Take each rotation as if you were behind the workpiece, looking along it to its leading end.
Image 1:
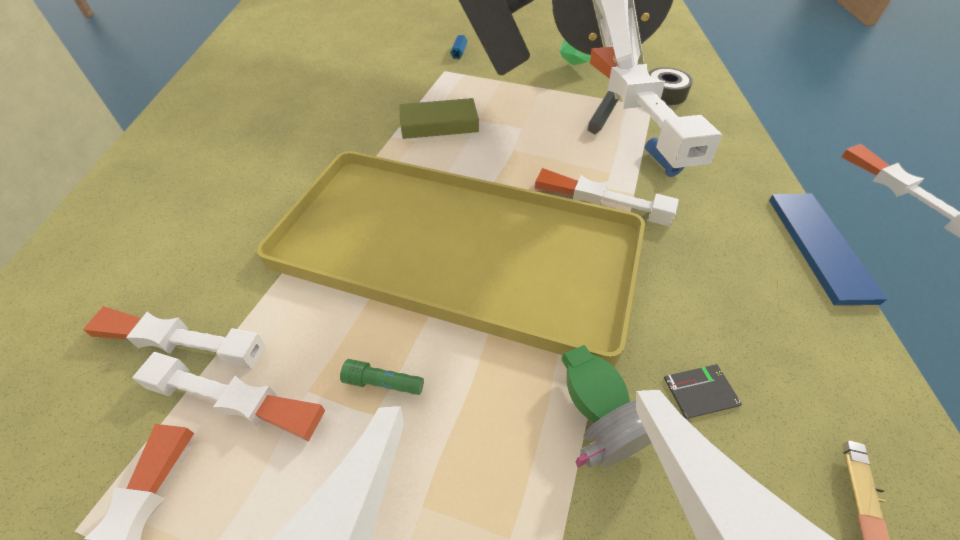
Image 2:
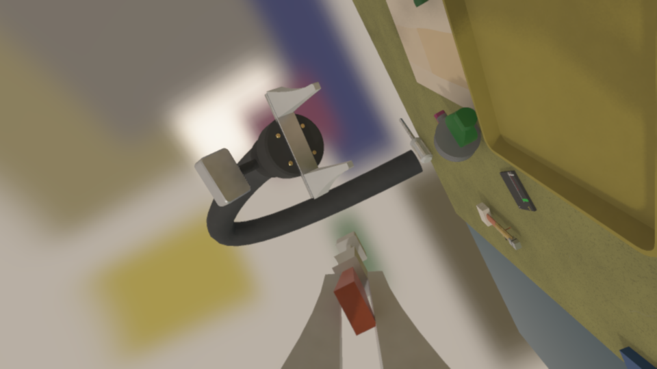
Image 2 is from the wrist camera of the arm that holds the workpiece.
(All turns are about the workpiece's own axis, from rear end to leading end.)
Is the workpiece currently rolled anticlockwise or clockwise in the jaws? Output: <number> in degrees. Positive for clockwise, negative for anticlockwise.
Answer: -23.1

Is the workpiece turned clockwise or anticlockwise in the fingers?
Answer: Anticlockwise
